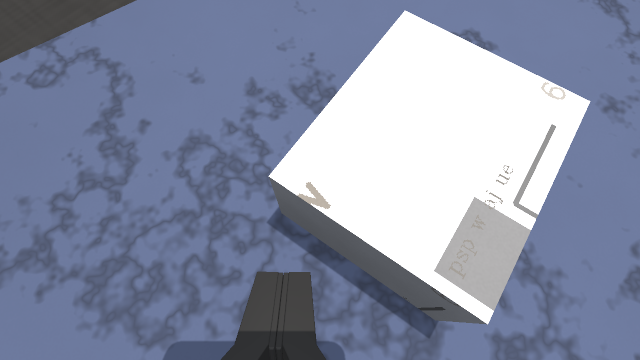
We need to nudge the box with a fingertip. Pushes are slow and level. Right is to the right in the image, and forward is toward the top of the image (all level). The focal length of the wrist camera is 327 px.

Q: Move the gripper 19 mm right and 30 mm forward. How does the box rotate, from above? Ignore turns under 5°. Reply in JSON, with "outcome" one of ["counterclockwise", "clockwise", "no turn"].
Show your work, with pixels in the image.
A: The push goes from [284, 286] to [341, 196].
In the image, it goes mostly up.
The center of mass is at [419, 162]. Projected to the push's height, it's at [415, 169].
The push's line passes left of the center of mass.
Pushing up, left of the center of mass, turns it clockwise.
Answer: {"outcome": "clockwise"}

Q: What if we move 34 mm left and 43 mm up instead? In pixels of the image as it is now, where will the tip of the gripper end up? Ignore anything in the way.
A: [88, 269]

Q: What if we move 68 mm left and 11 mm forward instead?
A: [77, 251]
